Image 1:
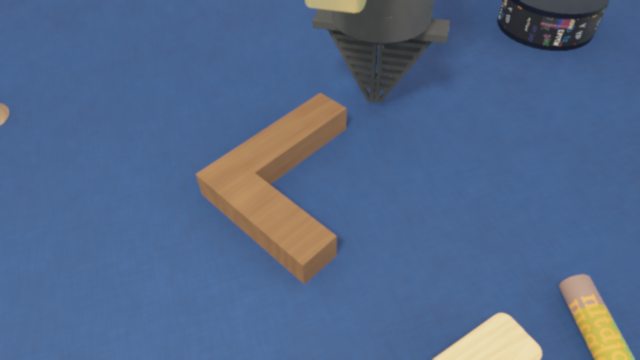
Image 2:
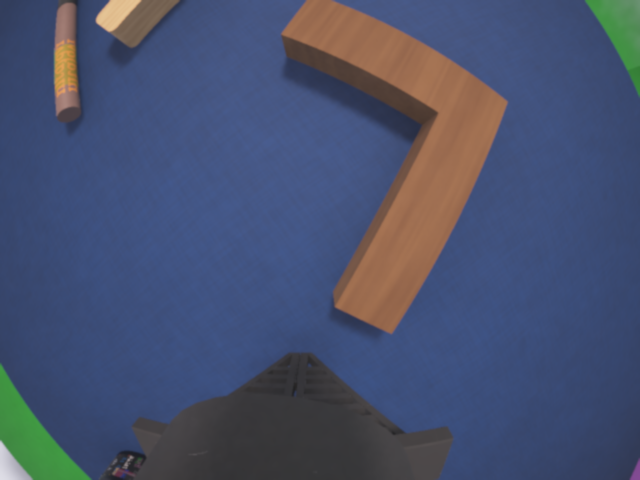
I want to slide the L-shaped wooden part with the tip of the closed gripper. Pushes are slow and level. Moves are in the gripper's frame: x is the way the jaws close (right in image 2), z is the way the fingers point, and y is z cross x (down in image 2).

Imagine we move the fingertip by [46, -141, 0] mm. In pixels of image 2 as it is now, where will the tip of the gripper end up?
[392, 45]

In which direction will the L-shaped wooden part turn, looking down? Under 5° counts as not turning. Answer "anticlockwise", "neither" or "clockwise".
clockwise
